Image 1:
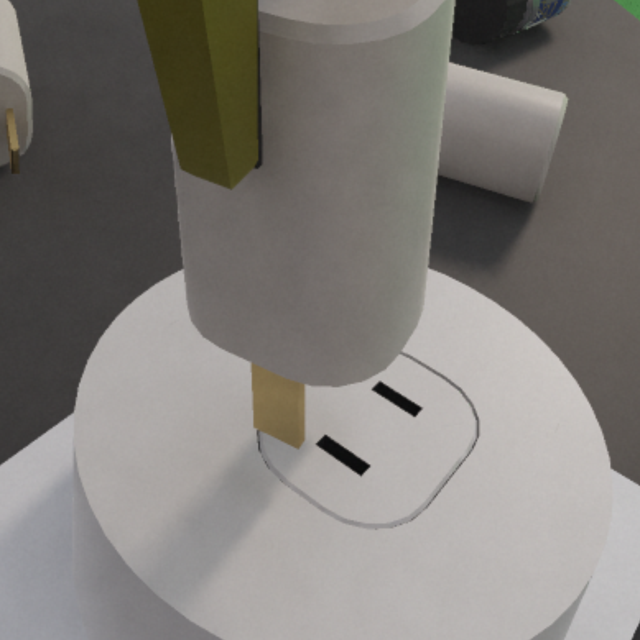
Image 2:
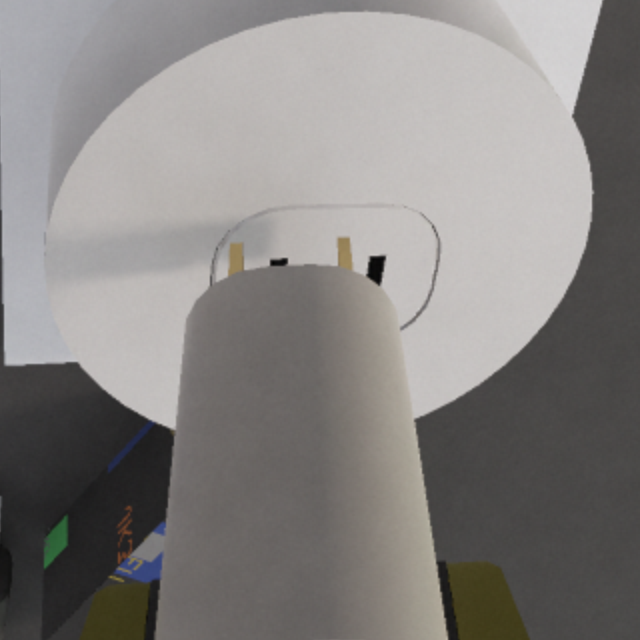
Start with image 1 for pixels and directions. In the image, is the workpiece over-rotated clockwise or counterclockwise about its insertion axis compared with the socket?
counterclockwise
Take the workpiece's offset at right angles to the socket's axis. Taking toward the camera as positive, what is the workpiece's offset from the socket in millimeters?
2.2 mm
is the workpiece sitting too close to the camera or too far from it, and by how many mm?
too close to the camera, 2.2 mm
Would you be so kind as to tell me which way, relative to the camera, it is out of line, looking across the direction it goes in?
Toward the camera
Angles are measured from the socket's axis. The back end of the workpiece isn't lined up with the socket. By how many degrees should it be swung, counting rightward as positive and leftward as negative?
+6°
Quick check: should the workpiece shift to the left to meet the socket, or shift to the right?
It should shift to the right.
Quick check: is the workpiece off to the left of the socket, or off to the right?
It's off to the left.
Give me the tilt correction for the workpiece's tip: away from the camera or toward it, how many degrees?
Toward the camera, 6°
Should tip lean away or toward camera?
toward
